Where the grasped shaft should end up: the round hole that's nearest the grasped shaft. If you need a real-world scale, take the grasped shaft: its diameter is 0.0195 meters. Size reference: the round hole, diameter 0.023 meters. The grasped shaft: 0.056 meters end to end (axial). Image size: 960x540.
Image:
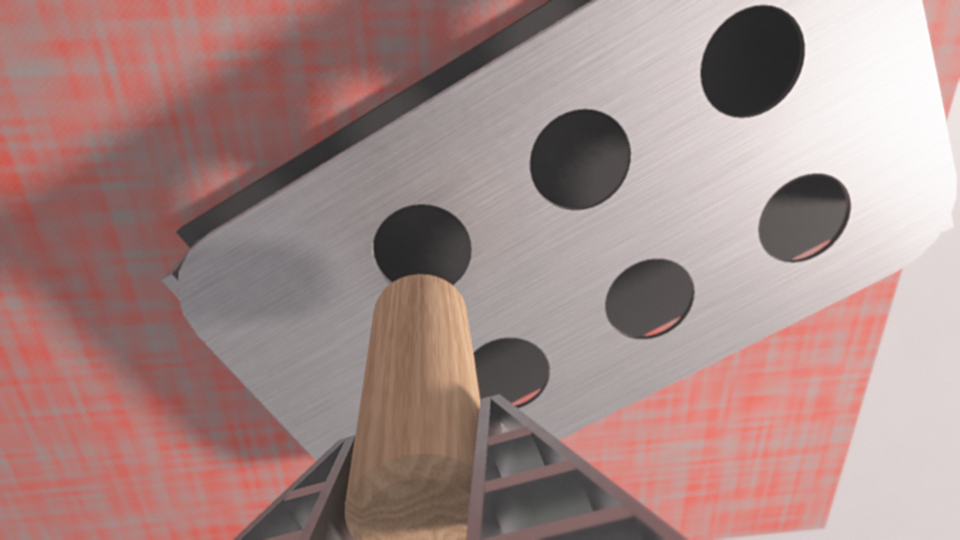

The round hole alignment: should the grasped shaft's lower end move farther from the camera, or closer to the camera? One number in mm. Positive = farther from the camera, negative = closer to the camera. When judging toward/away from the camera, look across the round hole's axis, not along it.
-7.3
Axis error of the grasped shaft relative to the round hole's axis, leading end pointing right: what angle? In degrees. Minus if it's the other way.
0
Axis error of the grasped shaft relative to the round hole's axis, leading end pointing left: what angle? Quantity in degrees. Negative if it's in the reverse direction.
0
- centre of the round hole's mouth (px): (422, 251)
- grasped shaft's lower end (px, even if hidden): (420, 312)
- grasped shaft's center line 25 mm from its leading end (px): (420, 381)
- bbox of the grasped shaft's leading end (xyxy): [383, 279, 456, 343]
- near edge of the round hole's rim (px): (422, 204)
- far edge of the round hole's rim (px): (422, 295)
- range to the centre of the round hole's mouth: 13.8 cm
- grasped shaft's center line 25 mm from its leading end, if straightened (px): (420, 381)
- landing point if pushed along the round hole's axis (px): (420, 279)
